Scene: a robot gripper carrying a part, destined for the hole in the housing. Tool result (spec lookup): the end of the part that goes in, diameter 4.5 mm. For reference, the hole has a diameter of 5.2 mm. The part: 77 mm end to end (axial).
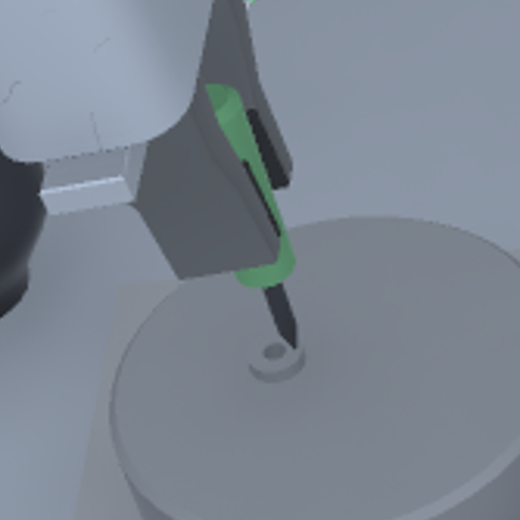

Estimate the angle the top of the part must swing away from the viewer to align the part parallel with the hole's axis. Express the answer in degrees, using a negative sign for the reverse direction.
3

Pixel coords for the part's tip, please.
x=295, y=348

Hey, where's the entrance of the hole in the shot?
x=274, y=351

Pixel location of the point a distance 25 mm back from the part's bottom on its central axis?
x=268, y=274

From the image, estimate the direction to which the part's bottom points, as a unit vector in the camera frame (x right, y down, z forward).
[0.09, 0.65, 0.76]

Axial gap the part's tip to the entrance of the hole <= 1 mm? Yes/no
Yes

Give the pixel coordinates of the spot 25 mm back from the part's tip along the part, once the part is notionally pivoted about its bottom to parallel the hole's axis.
x=271, y=268

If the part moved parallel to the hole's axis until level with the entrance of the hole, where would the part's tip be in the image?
x=295, y=349
